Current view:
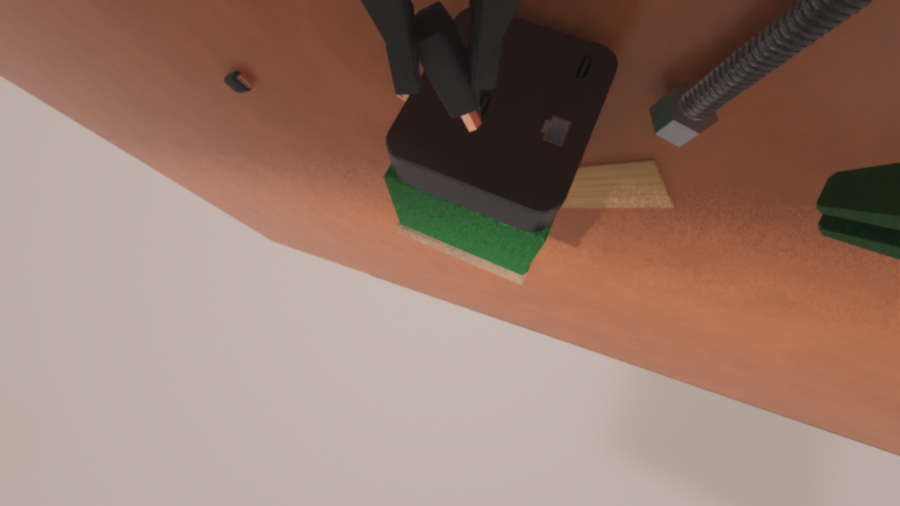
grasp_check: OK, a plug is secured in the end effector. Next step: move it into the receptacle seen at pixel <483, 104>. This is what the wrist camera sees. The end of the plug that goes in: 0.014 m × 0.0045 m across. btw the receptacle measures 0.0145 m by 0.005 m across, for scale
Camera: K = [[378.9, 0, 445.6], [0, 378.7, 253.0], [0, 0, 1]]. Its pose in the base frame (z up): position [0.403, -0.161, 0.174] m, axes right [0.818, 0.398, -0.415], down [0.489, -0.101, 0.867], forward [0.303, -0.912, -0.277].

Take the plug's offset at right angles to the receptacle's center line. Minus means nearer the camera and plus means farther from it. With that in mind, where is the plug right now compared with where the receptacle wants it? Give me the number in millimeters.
-30.6 mm
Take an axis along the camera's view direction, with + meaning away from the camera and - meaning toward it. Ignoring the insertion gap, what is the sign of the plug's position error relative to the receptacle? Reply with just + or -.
-
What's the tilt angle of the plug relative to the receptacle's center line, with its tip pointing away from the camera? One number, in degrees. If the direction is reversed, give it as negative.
-9
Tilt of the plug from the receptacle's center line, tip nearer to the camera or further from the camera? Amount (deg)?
nearer, 9°
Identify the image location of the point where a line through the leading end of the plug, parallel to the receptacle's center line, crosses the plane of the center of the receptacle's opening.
x=471, y=163
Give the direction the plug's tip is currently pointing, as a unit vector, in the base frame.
[0.81, -0.59, -0.01]
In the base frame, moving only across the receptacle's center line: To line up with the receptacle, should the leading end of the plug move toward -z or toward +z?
-z
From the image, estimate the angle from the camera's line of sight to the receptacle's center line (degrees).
40°
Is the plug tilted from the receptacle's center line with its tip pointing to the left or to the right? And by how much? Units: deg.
right, 25°
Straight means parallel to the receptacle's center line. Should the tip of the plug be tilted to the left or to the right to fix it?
The tip should be tilted to the left.
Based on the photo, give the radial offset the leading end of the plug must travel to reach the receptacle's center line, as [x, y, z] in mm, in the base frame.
[-6.3, -3.2, -29.9]
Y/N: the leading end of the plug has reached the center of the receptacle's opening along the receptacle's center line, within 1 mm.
no
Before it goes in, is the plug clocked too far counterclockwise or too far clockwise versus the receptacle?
counterclockwise
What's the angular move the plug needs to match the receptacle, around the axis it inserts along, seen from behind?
28 degrees clockwise
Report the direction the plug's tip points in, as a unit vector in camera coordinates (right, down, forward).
[0.43, 0.45, 0.78]
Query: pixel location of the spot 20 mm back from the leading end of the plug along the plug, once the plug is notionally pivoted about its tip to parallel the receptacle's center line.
x=478, y=71
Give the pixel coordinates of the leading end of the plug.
x=474, y=116
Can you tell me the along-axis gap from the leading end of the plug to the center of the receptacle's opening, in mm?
30.4 mm
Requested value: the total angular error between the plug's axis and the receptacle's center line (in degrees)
27°
